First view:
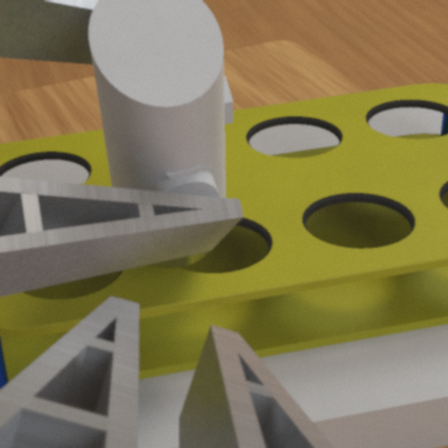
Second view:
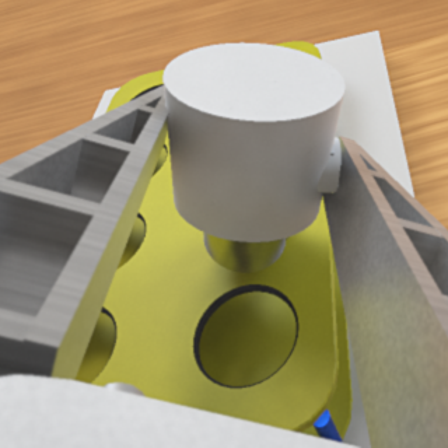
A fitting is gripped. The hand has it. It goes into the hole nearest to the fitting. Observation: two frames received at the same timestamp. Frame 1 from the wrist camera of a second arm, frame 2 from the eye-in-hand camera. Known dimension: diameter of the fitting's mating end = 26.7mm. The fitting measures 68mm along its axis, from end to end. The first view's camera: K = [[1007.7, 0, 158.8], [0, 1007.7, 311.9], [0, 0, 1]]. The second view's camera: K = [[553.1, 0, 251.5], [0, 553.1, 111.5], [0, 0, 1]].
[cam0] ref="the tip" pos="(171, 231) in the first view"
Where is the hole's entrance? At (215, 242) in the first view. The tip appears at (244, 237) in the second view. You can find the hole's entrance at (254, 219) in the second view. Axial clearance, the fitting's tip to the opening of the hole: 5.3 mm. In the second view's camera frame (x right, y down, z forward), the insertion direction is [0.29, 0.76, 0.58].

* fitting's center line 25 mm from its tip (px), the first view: (166, 169)
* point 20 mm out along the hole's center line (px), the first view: (213, 178)
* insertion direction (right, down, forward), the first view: [0.06, 0.82, 0.57]
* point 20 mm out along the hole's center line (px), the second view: (236, 179)
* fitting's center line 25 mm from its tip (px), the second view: (247, 189)
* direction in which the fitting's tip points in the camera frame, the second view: [-0.04, 0.72, 0.69]
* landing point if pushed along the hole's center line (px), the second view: (249, 248)
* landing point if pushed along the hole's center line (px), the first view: (172, 247)
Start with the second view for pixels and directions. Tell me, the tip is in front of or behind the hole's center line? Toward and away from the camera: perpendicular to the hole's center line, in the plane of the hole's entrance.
in front
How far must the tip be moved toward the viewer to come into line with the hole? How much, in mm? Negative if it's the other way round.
-11
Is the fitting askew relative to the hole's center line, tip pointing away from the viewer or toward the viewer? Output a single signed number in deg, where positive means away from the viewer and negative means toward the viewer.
13
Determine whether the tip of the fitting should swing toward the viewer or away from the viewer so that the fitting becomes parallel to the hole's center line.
toward
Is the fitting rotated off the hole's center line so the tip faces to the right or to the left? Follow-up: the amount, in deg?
16 deg left
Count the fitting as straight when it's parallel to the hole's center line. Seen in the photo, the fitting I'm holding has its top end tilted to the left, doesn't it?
No
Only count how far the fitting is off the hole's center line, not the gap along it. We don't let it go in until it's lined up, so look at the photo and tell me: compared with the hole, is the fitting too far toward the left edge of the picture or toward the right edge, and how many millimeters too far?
Toward the left edge, 6 mm
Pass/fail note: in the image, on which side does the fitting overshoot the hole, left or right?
Left
